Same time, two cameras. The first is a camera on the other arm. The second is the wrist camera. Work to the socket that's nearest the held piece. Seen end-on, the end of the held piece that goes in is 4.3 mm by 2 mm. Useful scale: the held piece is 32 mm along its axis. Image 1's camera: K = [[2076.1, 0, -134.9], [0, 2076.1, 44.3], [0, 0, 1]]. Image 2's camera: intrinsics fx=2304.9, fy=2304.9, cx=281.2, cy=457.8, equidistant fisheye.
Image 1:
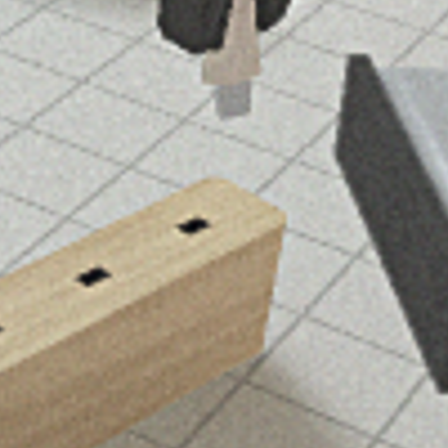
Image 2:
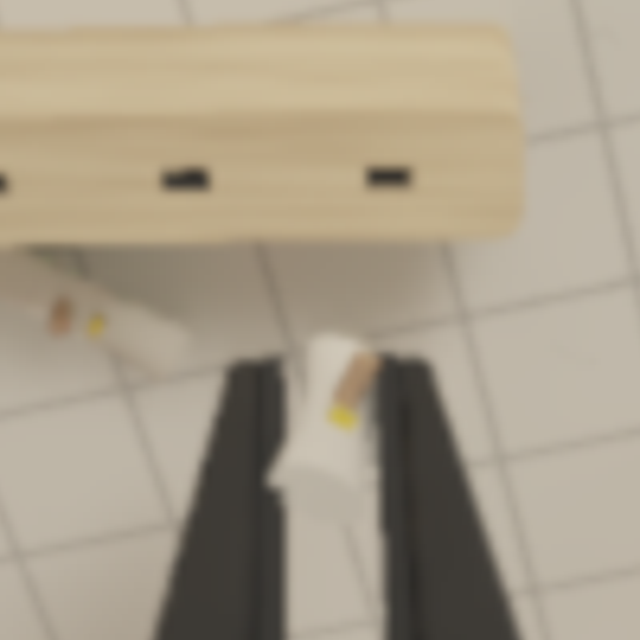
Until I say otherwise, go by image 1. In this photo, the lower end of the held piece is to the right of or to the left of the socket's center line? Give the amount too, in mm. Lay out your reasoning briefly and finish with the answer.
Tip at (232, 114), socket at (193, 226)
Gap along the axis ≈ 22.2 mm
Pushed straight in, it lands at (209, 253)
Its miss has a component of 19.9 px right
Scale that way ≈ 7.29 px/mm
Offset = 19.9 / 7.29 = 2.7 mm
Answer: 2.7 mm right

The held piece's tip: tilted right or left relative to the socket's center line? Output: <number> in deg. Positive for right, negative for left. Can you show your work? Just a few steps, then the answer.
Tip at (232, 114)
10 mm back along its center line: (230, 46)
If it were straight, that would be at (243, 48)
The difference has a component of 13.0 px left
At about 7.78 px/mm, that's 13.0 / 7.78 = 1.7 mm
Its tail end leans asin(1.7 / 10) = 10° that way, so its tip points right
Answer: 10

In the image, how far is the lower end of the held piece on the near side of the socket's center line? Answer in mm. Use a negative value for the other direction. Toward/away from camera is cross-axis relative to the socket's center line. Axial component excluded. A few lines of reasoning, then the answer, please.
Image 1: tip at (232, 114), socket at (193, 226)
Image 2: tip at (353, 341), socket at (389, 177)
Let g be the gap along the axis, d the offset away from image 1's camera, and s the offset to the right in image 1
s ≈ 2.7 mm
In image 1 it looks 15.5 mm out along the axis: 0.85 g + 0.53 d = 15.5
In image 2 it looks -3.6 mm across the axis (right is positive): 0.82 d + 0.57 s = -3.6
Solving: g = 22.1 mm, d = -6.3 mm
Answer: 6.3

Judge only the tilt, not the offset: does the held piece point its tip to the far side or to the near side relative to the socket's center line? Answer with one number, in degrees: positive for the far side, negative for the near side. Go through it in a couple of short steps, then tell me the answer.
Tip at (232, 114)
10 mm back along its center line: (230, 46)
If it were straight, that would be at (243, 48)
The difference has a component of 0.7 px to the far side
At about 3.5 px/mm, that's 0.7 / 3.5 = 0.2 mm
Its tail end leans asin(0.2 / 10) = 1° that way, so its tip points to the near side
Answer: -1

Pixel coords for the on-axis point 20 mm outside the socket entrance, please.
(213, 102)

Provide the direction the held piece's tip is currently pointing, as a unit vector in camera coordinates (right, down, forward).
[0.10, 0.90, 0.42]

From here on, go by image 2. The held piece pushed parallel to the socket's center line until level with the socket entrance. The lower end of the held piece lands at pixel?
(355, 228)
